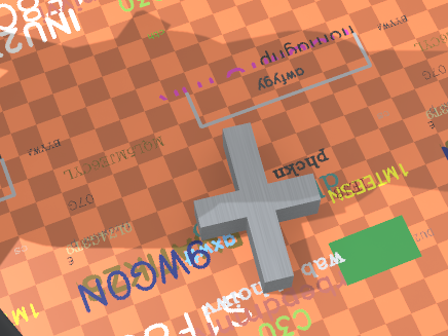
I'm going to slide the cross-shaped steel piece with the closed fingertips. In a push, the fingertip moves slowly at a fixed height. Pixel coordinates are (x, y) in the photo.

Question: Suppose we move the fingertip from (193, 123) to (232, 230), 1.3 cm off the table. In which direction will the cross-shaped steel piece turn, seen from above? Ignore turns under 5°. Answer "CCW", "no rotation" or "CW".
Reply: CCW
